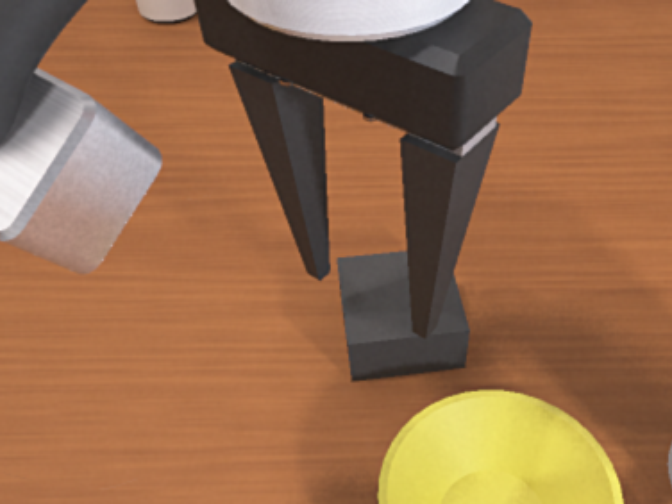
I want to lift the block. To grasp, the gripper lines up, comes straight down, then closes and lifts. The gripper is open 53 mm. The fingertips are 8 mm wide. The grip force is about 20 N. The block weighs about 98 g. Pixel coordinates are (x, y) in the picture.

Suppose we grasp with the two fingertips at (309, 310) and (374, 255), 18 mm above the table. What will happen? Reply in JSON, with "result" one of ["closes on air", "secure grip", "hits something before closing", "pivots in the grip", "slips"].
{"result": "slips"}
